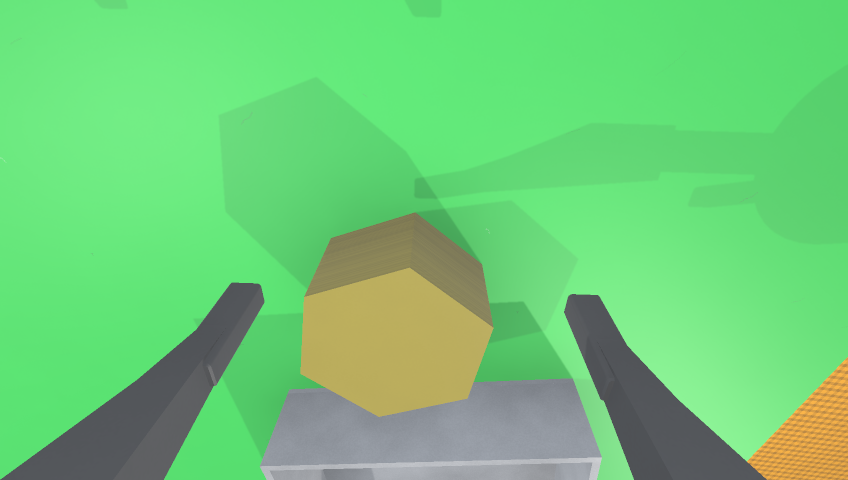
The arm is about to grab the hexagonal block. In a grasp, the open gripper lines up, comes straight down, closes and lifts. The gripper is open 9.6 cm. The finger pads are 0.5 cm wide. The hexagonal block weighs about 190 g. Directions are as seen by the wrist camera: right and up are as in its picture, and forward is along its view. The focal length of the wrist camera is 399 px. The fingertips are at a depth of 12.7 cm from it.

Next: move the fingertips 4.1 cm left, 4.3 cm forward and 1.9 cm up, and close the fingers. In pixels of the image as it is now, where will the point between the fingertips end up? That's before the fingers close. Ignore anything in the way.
[319, 238]

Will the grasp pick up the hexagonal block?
No.

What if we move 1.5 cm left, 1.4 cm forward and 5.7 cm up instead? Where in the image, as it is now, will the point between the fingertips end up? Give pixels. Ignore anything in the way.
[373, 129]

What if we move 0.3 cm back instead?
[413, 299]

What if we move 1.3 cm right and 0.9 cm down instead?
[455, 327]

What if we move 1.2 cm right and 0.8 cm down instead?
[452, 323]
